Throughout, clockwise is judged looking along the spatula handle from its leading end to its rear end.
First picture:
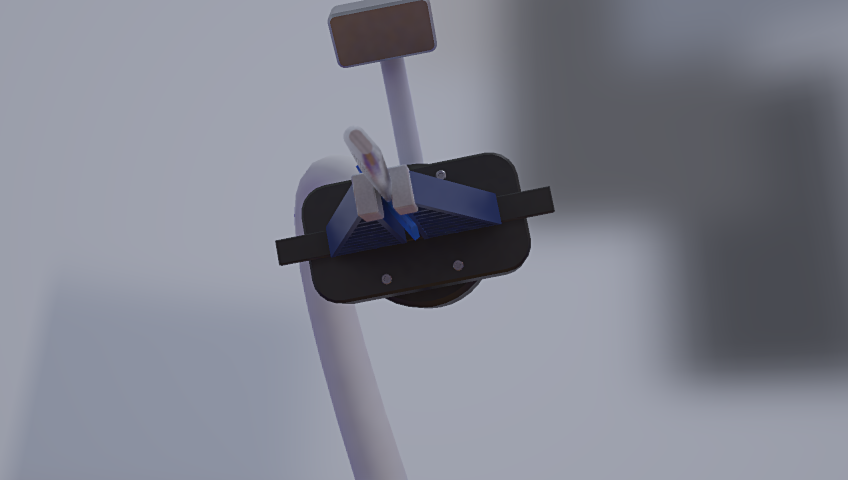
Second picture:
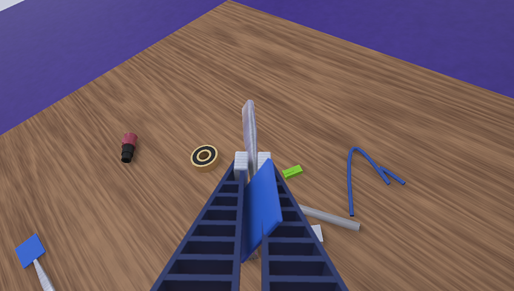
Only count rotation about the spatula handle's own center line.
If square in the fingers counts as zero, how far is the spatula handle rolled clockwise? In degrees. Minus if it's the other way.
-30
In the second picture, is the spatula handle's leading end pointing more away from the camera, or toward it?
Away
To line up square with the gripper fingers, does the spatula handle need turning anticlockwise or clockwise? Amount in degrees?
Clockwise, 30°
